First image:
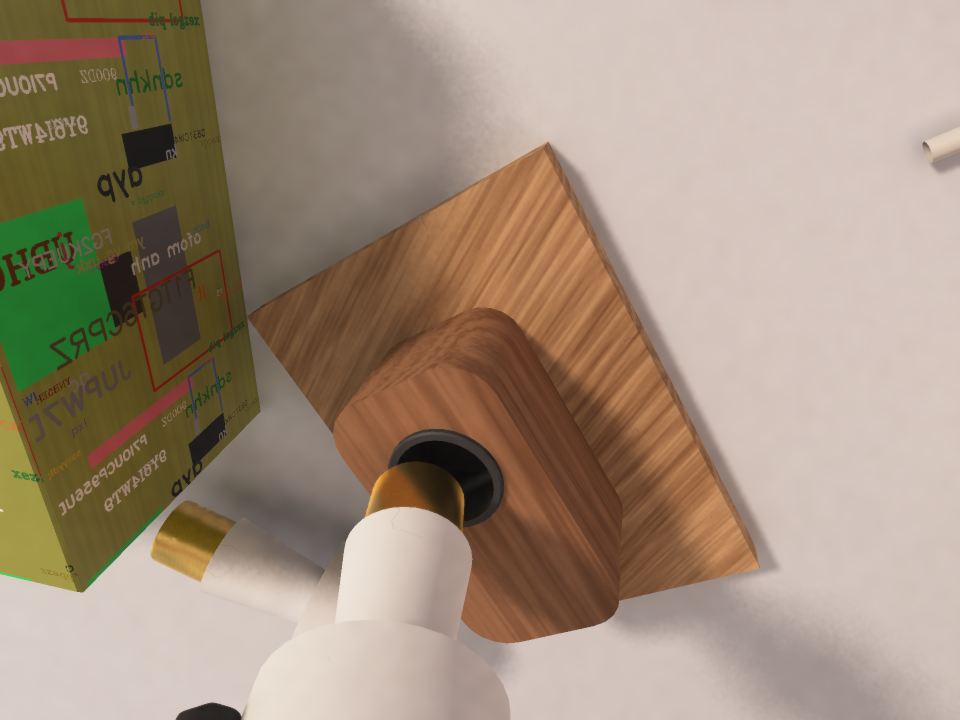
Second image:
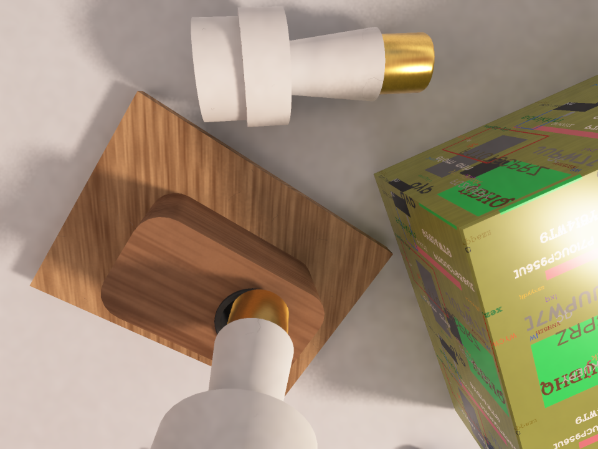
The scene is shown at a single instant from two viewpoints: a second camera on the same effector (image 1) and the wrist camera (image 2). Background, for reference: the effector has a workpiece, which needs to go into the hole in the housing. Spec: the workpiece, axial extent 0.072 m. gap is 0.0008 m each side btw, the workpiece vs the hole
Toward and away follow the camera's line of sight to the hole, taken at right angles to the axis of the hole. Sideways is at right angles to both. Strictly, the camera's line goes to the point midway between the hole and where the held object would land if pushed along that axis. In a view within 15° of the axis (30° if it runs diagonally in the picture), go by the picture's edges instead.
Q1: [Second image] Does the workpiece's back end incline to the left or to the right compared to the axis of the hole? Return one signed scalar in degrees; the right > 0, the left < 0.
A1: -10
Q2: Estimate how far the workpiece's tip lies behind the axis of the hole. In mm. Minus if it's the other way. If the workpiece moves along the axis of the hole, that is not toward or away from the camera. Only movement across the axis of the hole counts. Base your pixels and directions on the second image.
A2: -4.7
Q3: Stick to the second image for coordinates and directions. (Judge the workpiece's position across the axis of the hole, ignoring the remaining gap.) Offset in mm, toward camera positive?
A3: 4.7 mm
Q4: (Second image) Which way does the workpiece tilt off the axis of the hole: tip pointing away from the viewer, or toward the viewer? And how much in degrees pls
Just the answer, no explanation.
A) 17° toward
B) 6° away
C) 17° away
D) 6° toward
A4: D
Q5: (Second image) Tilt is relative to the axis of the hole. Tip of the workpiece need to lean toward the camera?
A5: No
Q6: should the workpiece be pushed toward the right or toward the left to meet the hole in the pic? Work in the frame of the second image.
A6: toward the left
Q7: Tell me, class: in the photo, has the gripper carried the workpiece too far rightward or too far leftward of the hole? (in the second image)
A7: It has carried it too far rightward.
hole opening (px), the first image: [444, 483]
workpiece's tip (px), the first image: [418, 498]
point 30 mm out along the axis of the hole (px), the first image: [393, 601]
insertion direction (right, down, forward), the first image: [0.22, -0.46, 0.86]
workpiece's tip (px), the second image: [260, 312]
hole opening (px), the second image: [251, 322]
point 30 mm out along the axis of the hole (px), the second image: [255, 387]
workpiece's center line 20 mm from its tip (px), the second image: [252, 358]
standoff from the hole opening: 1.9 mm
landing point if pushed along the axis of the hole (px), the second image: [260, 308]
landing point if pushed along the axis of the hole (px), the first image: [421, 492]
